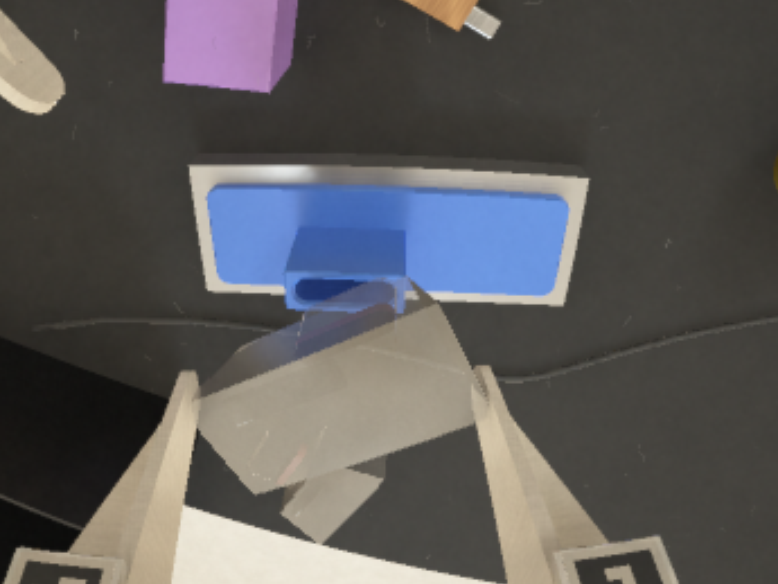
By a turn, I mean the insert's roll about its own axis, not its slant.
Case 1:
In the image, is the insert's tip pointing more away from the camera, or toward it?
away

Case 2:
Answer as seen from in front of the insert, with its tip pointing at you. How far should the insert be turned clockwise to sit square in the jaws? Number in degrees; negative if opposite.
-28

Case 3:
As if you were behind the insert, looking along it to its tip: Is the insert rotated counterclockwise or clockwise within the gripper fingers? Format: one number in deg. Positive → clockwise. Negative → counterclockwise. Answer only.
-28

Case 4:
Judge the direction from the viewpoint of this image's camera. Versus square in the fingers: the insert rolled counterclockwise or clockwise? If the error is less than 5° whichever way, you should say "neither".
counterclockwise

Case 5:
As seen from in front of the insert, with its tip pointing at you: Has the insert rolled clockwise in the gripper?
yes
